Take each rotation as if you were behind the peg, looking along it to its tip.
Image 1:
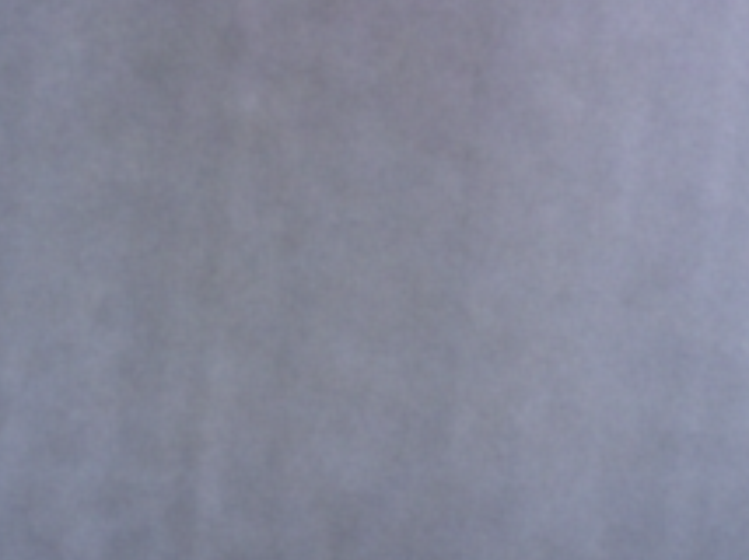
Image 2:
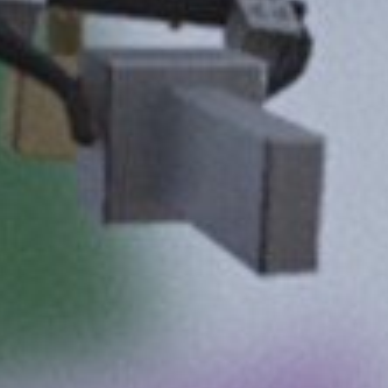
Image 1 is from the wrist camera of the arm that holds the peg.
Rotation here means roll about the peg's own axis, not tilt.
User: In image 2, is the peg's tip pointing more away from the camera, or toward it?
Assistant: toward

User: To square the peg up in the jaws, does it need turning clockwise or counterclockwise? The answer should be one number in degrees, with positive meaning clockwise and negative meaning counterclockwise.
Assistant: -5.6

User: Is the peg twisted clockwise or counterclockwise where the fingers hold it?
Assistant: clockwise
